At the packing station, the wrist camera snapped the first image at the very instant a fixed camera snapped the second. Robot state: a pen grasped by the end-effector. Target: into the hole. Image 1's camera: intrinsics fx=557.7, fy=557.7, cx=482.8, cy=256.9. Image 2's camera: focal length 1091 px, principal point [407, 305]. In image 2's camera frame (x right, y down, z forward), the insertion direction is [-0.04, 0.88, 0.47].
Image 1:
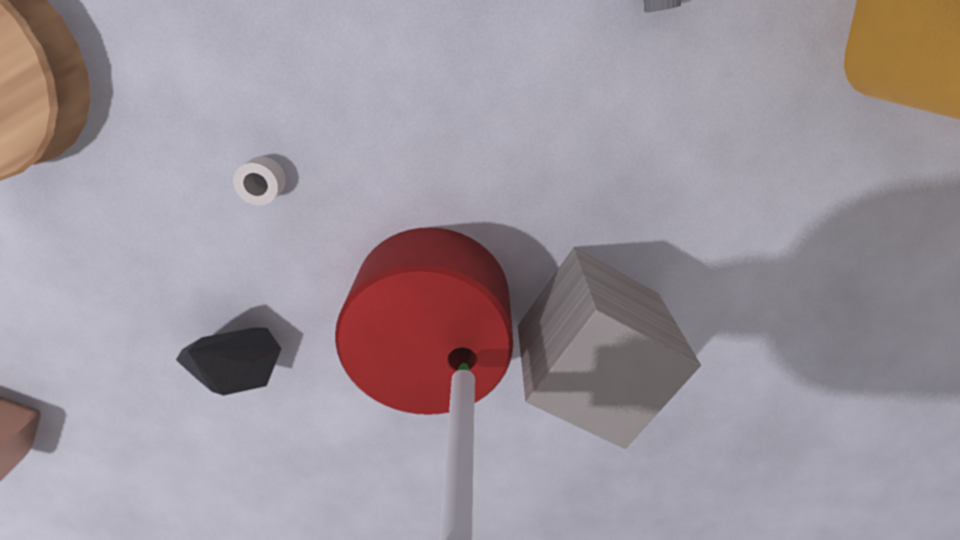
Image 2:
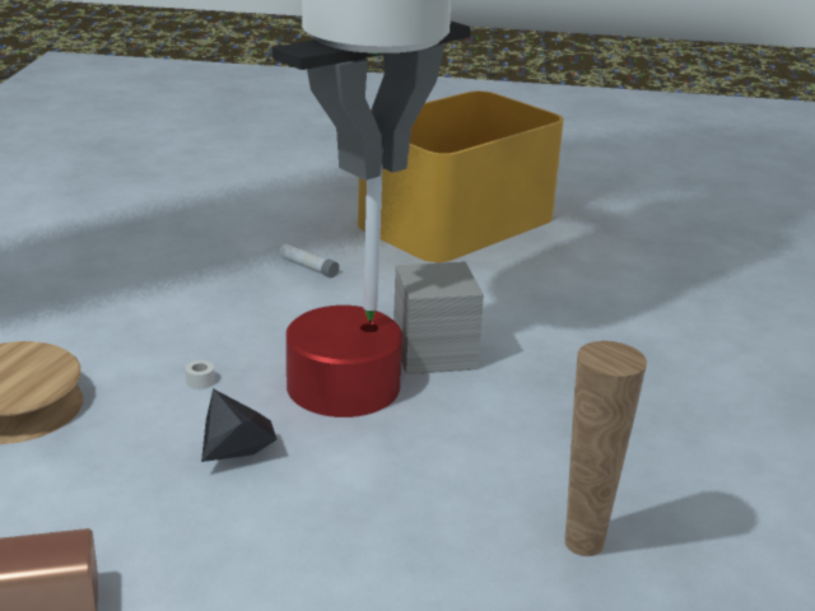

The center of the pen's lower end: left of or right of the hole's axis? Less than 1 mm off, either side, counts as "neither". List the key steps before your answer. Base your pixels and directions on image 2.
Leading end at [370, 323], hole at [369, 327]
Gap along the axis ≈ 2.0 mm
Pushed straight in, it lands at [369, 326]
Its miss has a component of 0.2 px right
Scale that way ≈ 1.82 px/mm
Offset = 0.2 / 1.82 = 0.1 mm
So: neither
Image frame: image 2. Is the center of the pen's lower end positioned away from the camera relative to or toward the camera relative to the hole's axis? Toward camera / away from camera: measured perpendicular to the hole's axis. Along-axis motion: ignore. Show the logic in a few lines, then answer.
Image 2: leading end at [370, 323], hole at [369, 327]
Image 1: leading end at [464, 361], hole at [462, 360]
Let g be the gap along the axis, d the offset away from image 2's camera, and s the offset to the right in image 2
s ≈ 0.1 mm
In image 2 it looks 2.2 mm out along the axis: 0.87 g + 0.49 d = 2.2
In image 1 it looks 0.5 mm out along the axis: 0.58 g - 0.65 d + 0.49 s = 0.5
Solving: g = 1.9 mm, d = 1.0 mm
So: away
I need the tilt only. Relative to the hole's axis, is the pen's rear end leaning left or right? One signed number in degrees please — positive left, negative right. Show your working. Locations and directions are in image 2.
Leading end at [370, 323]
50 mm back along its center line: [372, 240]
If it were straight, that would be at [372, 240]
The difference has a component of 0.3 px right
At about 1.89 px/mm, that's 0.3 / 1.89 = 0.2 mm
Its rear end leans asin(0.2 / 50) = 0° that way
So: 0
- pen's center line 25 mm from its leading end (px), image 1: [461, 408]
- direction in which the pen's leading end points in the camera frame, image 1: [0.00, -0.42, 0.91]
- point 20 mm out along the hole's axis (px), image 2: [370, 295]
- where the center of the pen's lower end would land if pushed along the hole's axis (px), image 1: [464, 358]
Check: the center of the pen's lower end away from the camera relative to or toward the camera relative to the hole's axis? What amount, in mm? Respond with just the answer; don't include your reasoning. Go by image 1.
0.8 mm toward
